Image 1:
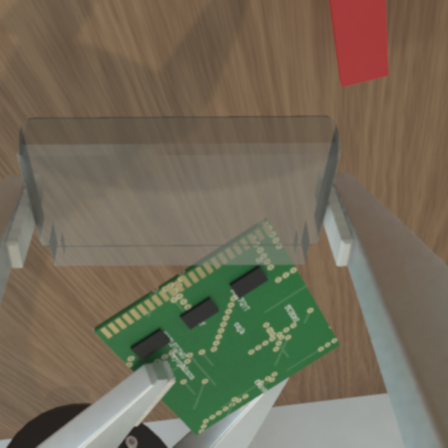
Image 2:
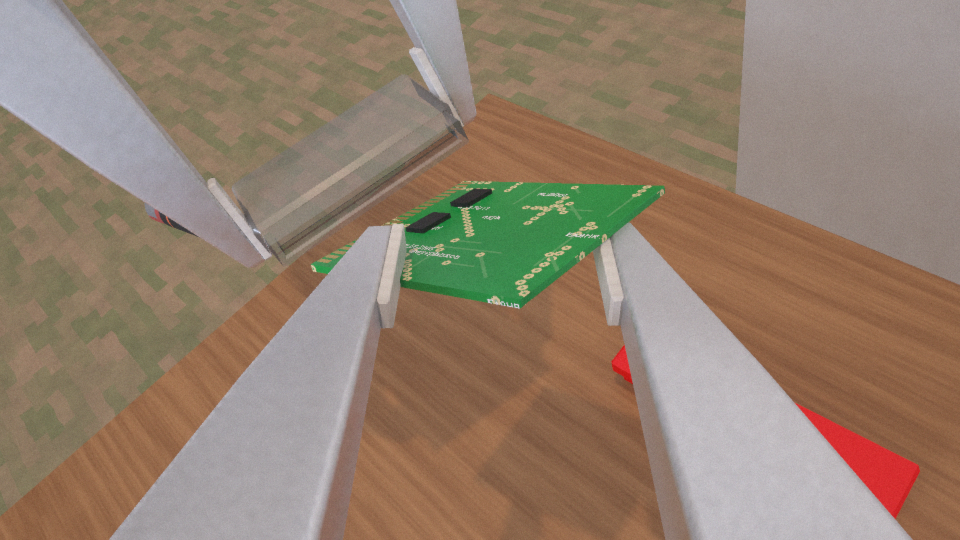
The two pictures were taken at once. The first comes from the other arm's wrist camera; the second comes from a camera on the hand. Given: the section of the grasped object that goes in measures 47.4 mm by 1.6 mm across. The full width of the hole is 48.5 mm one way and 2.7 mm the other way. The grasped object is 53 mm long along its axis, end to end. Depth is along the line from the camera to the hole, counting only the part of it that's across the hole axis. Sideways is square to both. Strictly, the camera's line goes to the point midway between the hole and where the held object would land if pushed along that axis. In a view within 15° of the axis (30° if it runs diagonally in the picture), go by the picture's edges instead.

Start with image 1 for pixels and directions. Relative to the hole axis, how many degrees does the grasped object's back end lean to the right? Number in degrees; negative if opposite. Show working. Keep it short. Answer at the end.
Leading end at (179, 274)
50 mm back along its center line: (263, 383)
If it were straight, that would be at (180, 376)
The difference has a component of 80.8 px to the right
At about 3.54 px/mm, that's 80.8 / 3.54 = 22.8 mm
Its back end leans asin(22.8 / 50) = 27° that way, so its leading end points to the left
Answer: +27
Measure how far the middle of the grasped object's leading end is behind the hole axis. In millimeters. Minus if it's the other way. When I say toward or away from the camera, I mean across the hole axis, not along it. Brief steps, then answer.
Image 1: leading end at (179, 274), hole at (179, 252)
Image 2: leading end at (395, 221), hole at (372, 192)
Let g be the gap along the axis, d the offset away from image 1's camera, and s the offset to the right in image 1
s ≈ 0.1 mm
In image 1 it looks 5.0 mm out along the axis: 0.61 g - 0.79 d = 5.0
In image 2 it looks 8.0 mm out along the axis: 0.53 g + 0.84 d + 0.11 s = 8.0
Solving: g = 11.3 mm, d = 2.4 mm
Answer: +2.4
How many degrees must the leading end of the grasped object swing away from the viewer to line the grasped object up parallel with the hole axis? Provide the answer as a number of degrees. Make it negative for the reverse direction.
-7
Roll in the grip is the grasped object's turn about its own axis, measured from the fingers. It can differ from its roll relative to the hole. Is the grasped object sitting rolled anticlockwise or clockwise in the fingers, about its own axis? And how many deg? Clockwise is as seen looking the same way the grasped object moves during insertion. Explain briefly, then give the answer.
Across its leading end, its midline runs from (95, 328) to (265, 219)
Square in the fingers, that would run from (104, 347) to (249, 206)
So it's rolled about 17° anticlockwise
Answer: Anticlockwise, 17°
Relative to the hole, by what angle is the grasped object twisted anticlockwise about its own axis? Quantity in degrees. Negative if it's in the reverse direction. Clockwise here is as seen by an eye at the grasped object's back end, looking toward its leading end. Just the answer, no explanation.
-20
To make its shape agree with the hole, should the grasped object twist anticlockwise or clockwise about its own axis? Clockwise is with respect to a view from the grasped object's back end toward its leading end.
Anticlockwise
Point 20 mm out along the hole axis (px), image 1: (179, 304)
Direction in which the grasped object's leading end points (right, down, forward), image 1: [-0.46, -0.67, -0.58]
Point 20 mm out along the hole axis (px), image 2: (406, 231)
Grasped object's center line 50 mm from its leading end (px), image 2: (587, 238)
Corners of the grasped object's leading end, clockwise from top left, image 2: (311, 263), (462, 181), (463, 187), (314, 270)
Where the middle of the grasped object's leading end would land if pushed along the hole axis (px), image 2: (377, 200)
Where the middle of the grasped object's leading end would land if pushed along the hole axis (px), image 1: (179, 243)
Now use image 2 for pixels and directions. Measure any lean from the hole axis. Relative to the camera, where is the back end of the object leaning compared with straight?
Toward the camera
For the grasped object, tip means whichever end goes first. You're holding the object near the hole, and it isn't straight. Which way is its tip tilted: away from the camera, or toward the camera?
away
